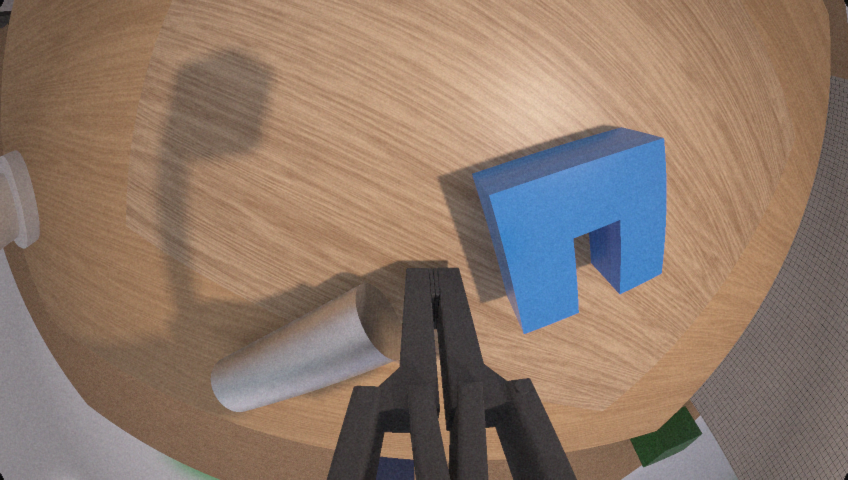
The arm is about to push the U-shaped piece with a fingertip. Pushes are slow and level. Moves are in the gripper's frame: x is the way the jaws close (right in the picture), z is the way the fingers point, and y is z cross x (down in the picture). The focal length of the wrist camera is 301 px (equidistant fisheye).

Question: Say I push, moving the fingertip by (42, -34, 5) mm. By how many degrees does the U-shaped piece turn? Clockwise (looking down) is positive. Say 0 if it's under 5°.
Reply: 14

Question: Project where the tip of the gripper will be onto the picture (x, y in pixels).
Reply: (538, 211)

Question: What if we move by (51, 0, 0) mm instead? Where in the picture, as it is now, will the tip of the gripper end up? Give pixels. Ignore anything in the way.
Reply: (543, 283)

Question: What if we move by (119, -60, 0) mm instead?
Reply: (690, 176)
